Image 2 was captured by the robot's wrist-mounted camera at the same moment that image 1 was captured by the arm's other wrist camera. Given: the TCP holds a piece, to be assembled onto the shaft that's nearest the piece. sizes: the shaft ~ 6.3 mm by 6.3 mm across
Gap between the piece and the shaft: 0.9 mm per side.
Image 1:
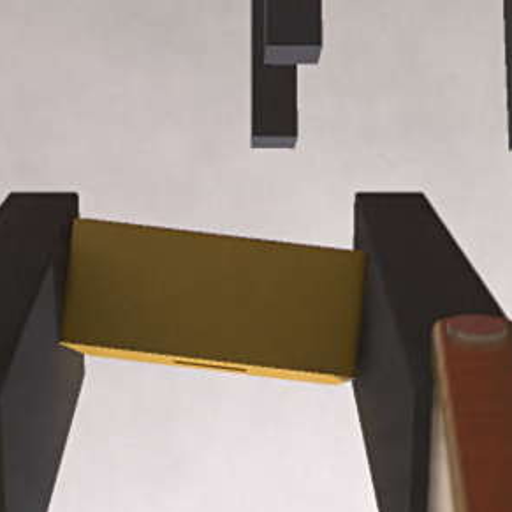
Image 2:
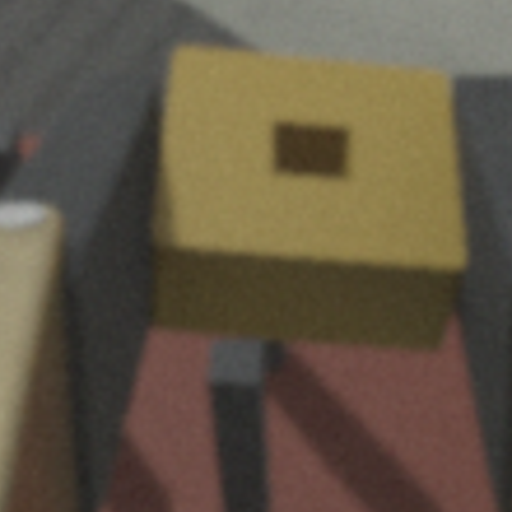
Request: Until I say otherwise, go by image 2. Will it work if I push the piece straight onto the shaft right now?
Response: No. Swing the piece's tail end 7.2 degrees to the left and 3.8 degrees toward the viewer, pivoting on its leading end. Move the piece 8 mm to the left. Then slide it straight on.
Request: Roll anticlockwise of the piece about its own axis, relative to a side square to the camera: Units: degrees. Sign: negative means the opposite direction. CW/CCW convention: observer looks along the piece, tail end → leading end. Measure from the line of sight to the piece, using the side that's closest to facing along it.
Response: 5.7
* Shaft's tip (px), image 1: (292, 55)
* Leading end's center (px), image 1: (223, 251)
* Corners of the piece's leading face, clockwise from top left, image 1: (72, 215), (370, 251), (347, 281), (102, 251)
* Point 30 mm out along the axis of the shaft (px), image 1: (294, 313)
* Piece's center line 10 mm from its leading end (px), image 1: (212, 340)
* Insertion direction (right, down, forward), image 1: [0.00, -0.98, 0.19]
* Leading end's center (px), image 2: (298, 237)
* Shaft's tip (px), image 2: (235, 361)
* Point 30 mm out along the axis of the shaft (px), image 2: (221, 195)
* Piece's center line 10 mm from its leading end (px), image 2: (308, 170)
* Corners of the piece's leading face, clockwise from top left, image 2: (168, 132), (428, 155), (444, 354), (147, 332)
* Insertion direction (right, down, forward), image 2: [0.00, 0.70, 0.72]
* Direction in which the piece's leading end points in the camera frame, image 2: [-0.12, 0.74, 0.66]
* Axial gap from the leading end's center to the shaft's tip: 23 mm
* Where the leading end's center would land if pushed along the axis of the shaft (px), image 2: (301, 360)
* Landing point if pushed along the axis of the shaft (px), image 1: (223, 55)
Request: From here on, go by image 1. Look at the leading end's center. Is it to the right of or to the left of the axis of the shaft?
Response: Left
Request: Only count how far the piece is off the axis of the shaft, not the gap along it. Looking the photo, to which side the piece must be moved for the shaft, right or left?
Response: Right
